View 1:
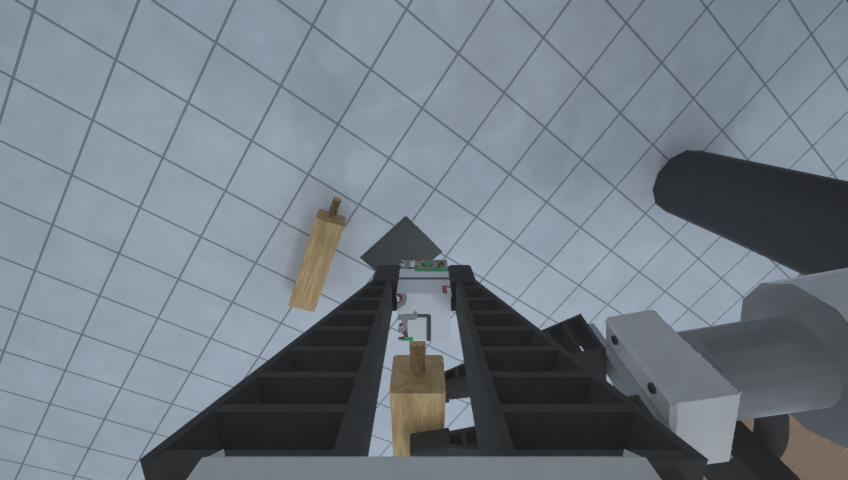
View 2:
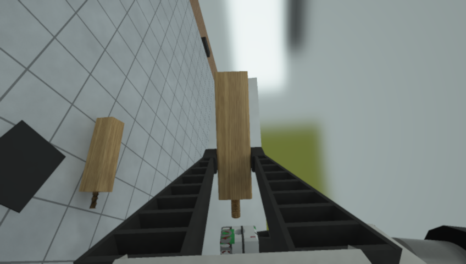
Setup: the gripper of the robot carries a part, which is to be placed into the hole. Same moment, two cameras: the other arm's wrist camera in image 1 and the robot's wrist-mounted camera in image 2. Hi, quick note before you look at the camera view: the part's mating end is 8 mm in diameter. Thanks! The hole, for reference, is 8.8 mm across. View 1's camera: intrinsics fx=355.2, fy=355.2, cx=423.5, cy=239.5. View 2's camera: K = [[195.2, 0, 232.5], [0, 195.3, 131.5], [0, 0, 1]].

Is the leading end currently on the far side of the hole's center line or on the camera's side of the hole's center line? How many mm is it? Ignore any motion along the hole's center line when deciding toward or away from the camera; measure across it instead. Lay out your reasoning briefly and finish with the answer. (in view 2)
View 2: leading end at (236, 216), hole at (238, 231)
View 1: leading end at (417, 340), hole at (422, 322)
Let g be the gap along the axis, d the offset away from view 2's camera, and s the offset to the right in view 2
s ≈ -2.0 mm
In view 2 it looks 11.2 mm out along the axis: 0.87 g + 0.5 d = 11.2
In view 1 it looks -2.4 mm across the axis (right is positive): -1.0 d = -2.4
Solving: g = 11.5 mm, d = 2.4 mm
Answer: 2.4 mm to the far side
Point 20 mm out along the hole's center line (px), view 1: (422, 357)
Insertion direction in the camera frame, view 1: [0.00, -0.92, -0.38]
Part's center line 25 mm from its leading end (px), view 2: (235, 187)
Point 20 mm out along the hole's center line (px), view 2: (238, 208)
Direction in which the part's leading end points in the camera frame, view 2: [0.04, 1.00, 0.05]
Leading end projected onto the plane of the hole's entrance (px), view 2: (236, 229)
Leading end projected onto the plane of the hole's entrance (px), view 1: (417, 320)
